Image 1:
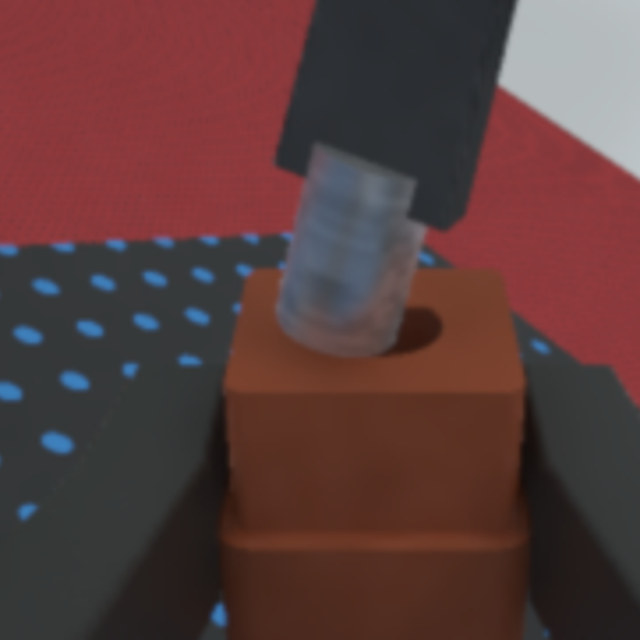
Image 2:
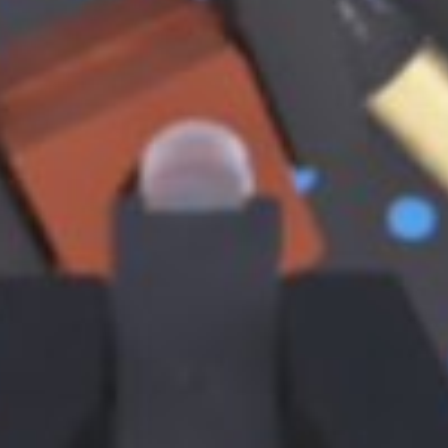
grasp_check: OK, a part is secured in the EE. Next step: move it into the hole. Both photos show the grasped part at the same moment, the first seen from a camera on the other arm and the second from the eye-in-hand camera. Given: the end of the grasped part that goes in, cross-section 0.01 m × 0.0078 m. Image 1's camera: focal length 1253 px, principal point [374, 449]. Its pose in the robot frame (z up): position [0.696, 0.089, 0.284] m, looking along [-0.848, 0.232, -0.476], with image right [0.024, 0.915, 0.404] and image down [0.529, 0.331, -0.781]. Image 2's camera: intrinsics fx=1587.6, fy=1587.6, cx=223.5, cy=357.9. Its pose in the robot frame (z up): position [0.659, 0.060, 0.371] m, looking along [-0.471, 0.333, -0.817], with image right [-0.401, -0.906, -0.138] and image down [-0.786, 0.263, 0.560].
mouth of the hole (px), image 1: [374, 324]
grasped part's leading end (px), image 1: [335, 327]
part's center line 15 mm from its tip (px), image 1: [378, 153]
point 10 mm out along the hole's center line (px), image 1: [374, 210]
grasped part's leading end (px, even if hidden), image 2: [195, 170]
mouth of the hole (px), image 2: [174, 208]
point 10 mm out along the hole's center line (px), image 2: [198, 245]
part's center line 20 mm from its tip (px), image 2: [195, 264]
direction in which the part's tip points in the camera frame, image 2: [-0.02, -0.49, 0.87]
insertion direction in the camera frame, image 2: [-0.24, -0.41, 0.88]
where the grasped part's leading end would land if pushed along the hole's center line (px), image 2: [192, 166]
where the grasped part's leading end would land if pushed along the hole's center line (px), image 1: [335, 340]
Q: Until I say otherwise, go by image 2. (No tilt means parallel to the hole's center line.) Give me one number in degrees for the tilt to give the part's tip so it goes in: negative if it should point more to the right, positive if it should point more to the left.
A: +13°
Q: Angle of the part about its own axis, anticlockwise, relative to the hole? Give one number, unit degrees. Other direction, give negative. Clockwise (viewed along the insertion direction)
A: -22
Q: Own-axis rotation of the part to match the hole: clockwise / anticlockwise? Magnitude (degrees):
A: 22 degrees anticlockwise
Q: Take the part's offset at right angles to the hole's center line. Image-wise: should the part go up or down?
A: Down
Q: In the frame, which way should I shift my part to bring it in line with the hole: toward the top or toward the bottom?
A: bottom
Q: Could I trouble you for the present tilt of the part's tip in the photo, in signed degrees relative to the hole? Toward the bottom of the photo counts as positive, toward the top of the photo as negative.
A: -4°
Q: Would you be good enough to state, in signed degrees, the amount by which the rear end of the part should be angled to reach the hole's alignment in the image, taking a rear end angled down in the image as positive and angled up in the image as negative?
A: -4°
